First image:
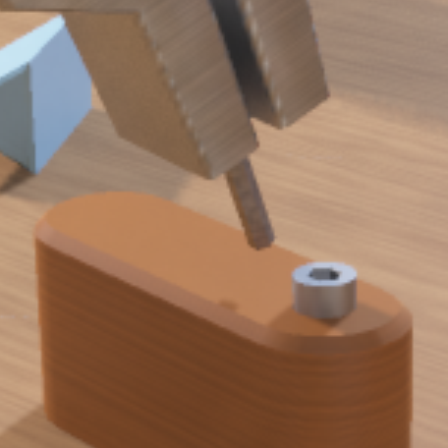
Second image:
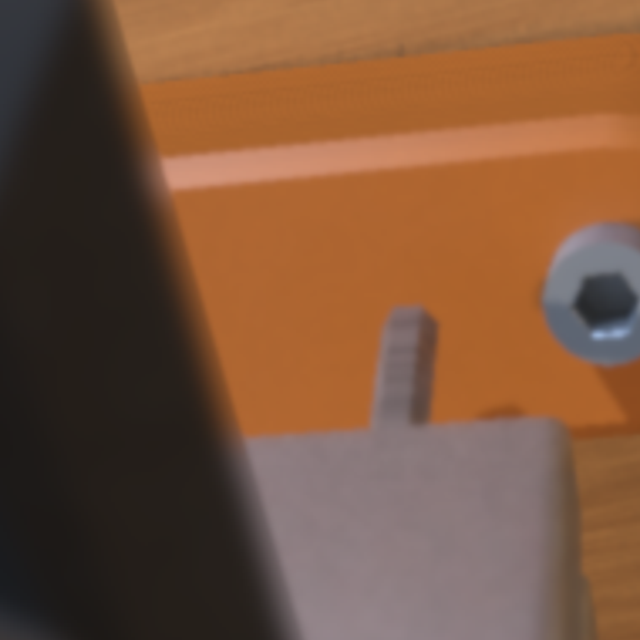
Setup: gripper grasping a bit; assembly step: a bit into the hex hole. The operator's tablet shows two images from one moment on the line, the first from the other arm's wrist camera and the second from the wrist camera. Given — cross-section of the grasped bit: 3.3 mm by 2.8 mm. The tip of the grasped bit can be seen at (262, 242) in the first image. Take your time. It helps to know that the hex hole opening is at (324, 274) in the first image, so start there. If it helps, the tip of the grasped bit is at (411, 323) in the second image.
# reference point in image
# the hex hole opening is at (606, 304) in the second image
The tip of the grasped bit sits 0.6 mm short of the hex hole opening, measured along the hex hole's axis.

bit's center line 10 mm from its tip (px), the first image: (239, 175)
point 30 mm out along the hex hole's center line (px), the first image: (323, 19)
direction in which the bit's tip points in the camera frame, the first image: [0.34, 0.73, 0.59]
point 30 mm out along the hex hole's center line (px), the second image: (560, 531)
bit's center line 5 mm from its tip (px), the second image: (404, 380)
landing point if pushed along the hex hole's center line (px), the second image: (412, 319)
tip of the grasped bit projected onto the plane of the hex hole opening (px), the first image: (262, 247)

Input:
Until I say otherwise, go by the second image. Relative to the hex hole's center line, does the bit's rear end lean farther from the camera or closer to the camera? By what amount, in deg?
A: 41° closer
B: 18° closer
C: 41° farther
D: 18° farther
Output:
D

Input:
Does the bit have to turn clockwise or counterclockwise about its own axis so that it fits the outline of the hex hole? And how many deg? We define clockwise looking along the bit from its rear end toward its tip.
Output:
counterclockwise, 2°

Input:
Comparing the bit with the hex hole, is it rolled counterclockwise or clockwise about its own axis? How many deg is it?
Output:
clockwise, 2°

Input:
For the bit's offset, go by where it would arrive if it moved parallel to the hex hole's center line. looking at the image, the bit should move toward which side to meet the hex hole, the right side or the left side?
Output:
the right side

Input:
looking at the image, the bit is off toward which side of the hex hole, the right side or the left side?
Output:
the left side

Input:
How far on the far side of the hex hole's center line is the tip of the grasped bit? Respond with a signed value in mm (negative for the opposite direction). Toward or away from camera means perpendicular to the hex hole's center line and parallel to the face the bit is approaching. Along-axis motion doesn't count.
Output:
5

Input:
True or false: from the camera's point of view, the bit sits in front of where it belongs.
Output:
False
